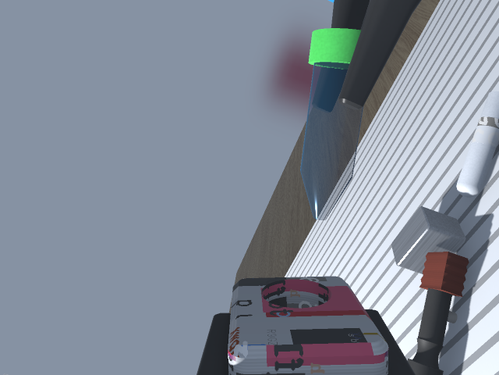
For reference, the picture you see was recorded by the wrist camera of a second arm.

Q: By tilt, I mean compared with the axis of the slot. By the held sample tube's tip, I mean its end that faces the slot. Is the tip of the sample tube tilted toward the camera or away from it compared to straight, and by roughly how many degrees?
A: Away from the camera, 3°
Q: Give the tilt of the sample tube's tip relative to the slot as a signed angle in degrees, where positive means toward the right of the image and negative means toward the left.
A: -7°
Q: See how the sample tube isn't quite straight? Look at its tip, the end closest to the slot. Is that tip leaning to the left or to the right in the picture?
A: Left
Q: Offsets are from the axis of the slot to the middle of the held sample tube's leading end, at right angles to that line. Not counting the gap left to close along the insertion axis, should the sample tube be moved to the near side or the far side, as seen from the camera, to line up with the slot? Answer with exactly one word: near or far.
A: near
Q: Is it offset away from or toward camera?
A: Away
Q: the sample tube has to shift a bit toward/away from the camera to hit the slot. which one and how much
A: toward, 40.7 mm
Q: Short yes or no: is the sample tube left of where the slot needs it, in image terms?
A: No
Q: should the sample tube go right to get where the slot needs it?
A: no
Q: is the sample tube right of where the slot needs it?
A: yes
